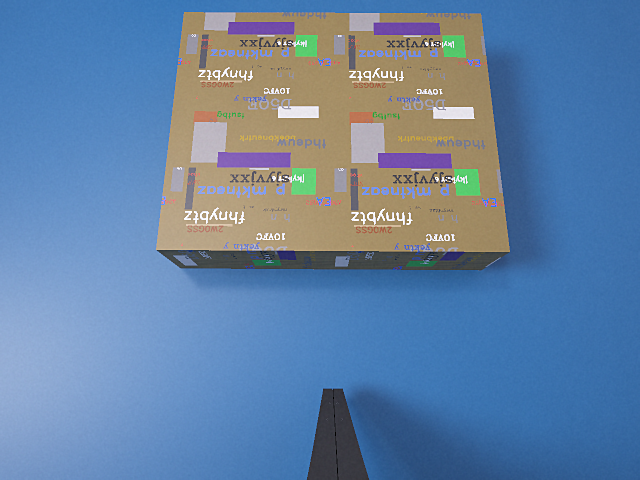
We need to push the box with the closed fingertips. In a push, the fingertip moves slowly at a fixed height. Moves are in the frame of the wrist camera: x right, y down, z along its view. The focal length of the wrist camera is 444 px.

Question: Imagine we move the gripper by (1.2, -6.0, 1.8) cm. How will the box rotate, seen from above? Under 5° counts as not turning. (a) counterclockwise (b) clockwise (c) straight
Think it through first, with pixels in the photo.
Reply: The push goes from (332, 392) to (363, 217).
In the photo, it goes mostly up.
The center of mass is at (331, 140).
The push's line passes right of the center of mass.
Pushing up, right of the center of mass, turns it counterclockwise.
Answer: a

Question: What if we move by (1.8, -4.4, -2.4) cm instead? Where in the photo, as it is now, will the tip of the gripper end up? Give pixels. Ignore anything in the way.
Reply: (400, 266)
